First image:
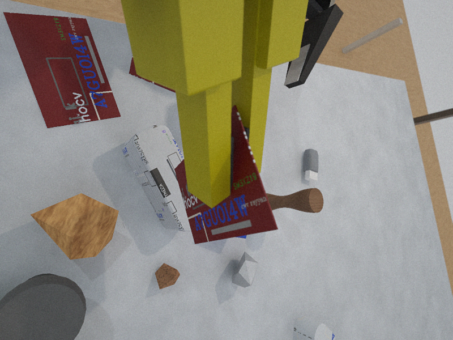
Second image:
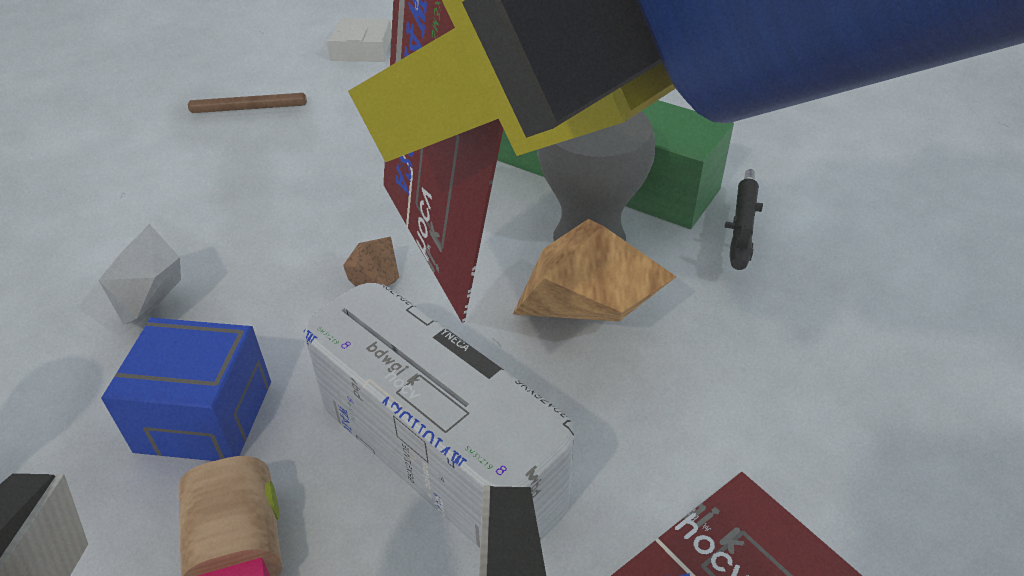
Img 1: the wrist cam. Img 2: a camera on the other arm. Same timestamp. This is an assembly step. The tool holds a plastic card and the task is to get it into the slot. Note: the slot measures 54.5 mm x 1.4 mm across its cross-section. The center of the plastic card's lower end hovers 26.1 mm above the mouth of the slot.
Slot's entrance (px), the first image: (182, 189)
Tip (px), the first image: (184, 205)
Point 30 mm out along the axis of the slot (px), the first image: (201, 186)
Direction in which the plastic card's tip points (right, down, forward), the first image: [-0.47, 0.31, 0.82]
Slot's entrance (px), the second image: (401, 354)
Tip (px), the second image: (421, 250)
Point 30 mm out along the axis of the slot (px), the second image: (389, 279)
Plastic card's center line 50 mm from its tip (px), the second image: (437, 110)
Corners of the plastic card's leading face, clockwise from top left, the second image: (385, 188), (387, 188), (462, 318), (459, 319)
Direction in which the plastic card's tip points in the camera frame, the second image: [-0.16, 0.62, 0.77]
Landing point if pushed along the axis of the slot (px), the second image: (429, 314)
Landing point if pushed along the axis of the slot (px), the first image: (169, 206)
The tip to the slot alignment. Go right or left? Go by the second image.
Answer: Left
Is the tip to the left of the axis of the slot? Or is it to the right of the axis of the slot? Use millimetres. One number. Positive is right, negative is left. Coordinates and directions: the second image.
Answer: 9.7
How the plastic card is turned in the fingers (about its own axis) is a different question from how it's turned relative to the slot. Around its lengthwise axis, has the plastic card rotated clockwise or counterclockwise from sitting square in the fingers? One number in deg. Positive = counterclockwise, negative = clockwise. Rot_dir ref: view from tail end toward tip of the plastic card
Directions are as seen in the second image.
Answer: -18.6
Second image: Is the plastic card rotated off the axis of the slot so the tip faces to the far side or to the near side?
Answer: Far side
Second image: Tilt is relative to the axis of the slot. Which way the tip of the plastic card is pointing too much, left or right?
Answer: It points too much to the left.
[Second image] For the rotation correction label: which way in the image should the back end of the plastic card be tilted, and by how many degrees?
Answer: Left, 8.3°
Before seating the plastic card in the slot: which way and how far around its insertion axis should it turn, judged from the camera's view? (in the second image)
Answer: counterclockwise 18.2°
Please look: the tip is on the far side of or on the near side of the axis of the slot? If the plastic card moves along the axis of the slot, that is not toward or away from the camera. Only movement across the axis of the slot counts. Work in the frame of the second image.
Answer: Far side
